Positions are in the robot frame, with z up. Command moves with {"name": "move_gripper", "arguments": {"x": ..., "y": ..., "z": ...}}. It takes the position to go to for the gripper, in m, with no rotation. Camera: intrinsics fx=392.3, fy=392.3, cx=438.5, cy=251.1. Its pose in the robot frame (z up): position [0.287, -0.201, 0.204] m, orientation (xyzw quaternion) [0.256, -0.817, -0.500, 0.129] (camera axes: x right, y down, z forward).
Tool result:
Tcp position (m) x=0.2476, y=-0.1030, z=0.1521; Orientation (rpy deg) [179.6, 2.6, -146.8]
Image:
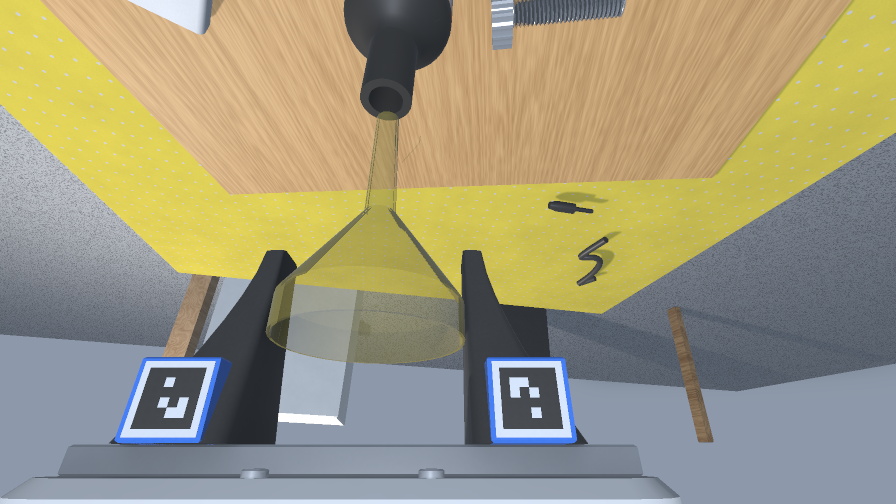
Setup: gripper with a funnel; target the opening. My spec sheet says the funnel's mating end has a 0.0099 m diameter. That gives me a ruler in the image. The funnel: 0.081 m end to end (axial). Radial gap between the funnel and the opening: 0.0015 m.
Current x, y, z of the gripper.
x=0.2476, y=-0.1030, z=0.1521
